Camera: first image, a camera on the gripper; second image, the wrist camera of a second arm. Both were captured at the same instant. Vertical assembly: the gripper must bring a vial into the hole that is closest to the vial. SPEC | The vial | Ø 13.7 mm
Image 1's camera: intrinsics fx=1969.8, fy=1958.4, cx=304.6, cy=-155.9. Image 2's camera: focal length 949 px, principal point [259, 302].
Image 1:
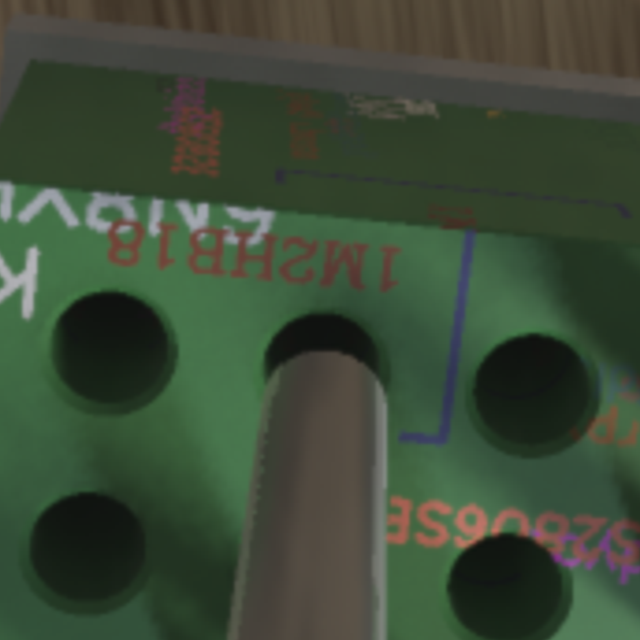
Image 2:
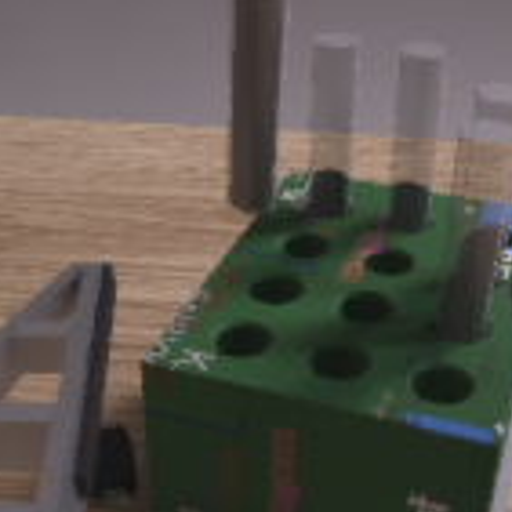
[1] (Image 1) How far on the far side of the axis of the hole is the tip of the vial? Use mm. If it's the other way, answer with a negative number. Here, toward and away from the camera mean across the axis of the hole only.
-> -6.9
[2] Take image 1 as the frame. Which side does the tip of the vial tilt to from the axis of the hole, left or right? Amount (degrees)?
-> 4° right
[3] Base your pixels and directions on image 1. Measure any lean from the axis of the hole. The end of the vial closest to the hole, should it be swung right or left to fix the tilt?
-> It should be swung left.
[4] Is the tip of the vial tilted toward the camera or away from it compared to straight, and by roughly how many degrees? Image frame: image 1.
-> Toward the camera, 3°
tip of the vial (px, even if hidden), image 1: [324, 405]
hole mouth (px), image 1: [321, 372]
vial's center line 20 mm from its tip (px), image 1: [317, 497]
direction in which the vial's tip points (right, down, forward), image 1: [0.04, -0.18, 0.98]
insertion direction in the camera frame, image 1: [-0.03, -0.13, 0.99]
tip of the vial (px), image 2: [250, 204]
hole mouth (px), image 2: [274, 287]
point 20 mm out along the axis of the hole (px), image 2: [275, 225]
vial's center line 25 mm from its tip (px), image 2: [254, 120]
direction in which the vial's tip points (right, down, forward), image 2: [-0.04, 0.79, 0.62]
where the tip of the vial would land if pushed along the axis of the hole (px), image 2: [250, 285]
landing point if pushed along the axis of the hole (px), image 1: [316, 319]
